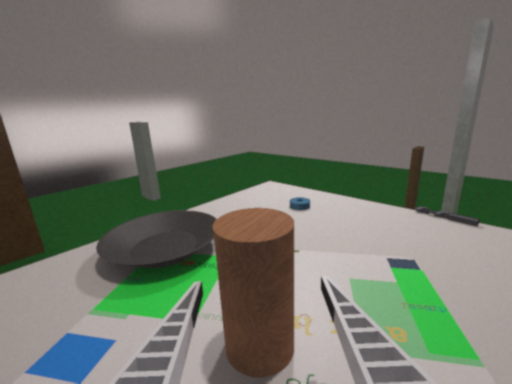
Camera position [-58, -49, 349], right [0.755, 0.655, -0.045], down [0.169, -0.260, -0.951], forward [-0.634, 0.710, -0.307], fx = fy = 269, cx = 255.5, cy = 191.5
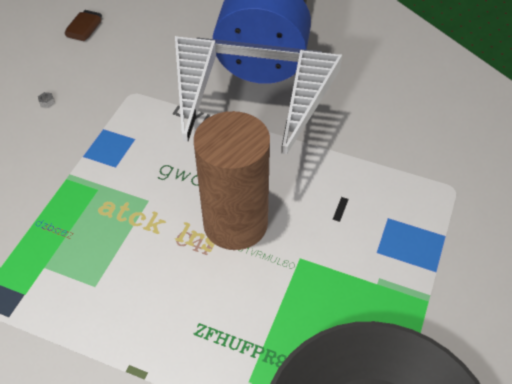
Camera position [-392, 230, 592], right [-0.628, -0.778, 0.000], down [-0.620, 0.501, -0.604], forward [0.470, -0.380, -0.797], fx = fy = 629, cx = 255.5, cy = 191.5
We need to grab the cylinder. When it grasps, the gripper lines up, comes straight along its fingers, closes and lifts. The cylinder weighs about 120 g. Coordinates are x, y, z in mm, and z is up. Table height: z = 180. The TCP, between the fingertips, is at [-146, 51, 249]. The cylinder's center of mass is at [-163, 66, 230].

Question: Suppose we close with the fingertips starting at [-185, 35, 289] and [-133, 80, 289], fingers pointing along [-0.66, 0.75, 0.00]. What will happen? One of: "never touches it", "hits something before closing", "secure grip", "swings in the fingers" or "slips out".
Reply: never touches it
